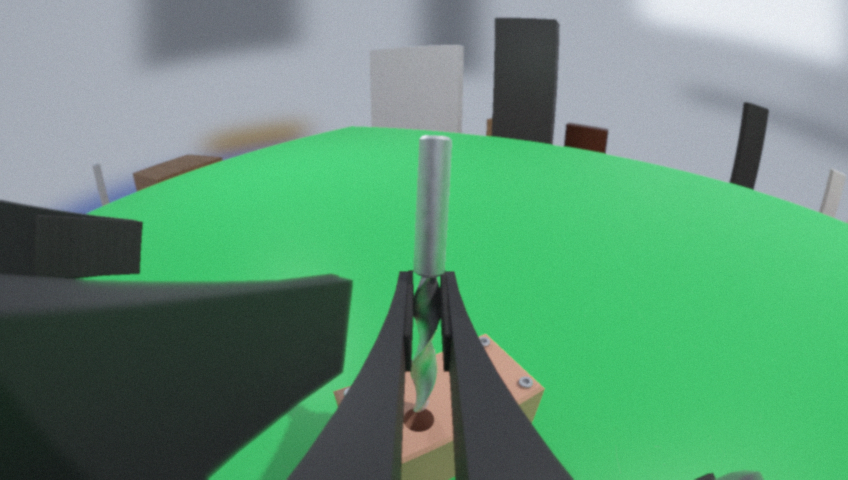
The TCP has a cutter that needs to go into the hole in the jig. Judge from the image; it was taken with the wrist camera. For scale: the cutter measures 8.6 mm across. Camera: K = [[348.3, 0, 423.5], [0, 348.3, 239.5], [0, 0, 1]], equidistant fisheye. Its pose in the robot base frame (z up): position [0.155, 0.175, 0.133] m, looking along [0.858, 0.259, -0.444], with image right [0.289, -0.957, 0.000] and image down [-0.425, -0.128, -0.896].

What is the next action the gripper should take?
Tilt the cutter's rear end 3° left and 15° to the near side, pivoting on its lower end. Shift the cutter 1 mm left and 2 mm to the near side. Then guide it straight in.
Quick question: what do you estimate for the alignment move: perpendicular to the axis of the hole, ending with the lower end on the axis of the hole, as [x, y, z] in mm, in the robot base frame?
[-2.3, 0.2, 0.0]
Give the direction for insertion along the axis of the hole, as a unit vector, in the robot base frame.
[0.00, 0.00, -1.00]
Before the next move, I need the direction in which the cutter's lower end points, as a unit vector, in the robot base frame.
[-0.26, -0.03, -0.96]
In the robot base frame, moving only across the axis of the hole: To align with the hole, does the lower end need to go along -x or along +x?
-x
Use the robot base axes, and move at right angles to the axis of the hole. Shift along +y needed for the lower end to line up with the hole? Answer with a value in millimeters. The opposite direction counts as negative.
0
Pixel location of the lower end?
(421, 404)
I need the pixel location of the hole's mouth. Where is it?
(418, 419)
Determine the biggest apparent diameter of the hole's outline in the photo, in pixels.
31
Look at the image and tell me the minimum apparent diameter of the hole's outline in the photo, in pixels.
25
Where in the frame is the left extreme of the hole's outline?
(403, 419)
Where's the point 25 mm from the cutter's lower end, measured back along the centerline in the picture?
(425, 338)
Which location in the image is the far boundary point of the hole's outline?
(418, 407)
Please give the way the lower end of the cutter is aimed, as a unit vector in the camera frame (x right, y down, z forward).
[-0.05, 0.98, 0.20]
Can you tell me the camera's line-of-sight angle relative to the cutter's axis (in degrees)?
51
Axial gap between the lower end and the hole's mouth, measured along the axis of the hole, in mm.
6 mm
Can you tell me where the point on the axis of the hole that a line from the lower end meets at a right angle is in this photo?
(418, 410)
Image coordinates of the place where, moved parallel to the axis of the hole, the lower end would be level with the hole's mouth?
(421, 414)
